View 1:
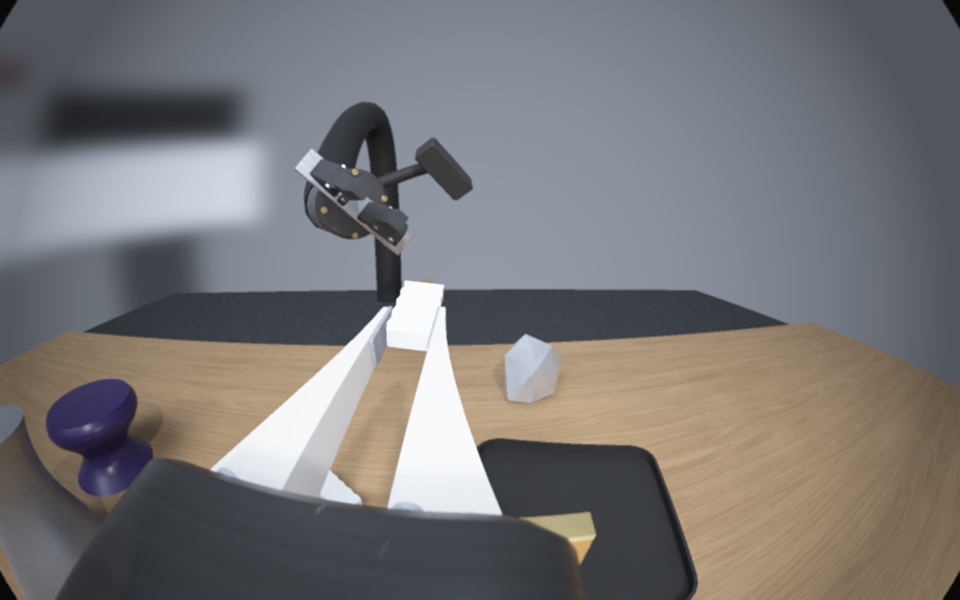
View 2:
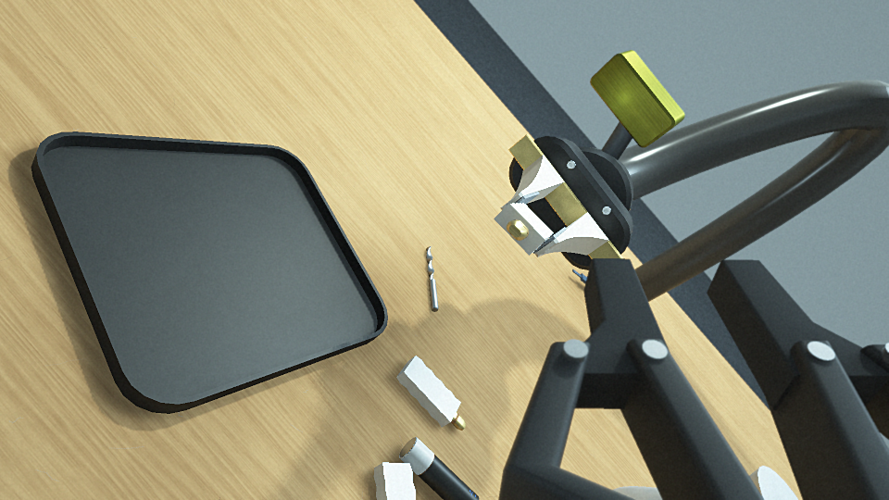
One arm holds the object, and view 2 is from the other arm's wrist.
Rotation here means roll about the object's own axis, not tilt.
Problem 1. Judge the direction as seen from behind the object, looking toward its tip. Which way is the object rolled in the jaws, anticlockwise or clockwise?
clockwise

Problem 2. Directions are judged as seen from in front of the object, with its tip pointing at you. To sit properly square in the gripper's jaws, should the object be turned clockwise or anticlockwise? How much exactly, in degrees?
7° clockwise
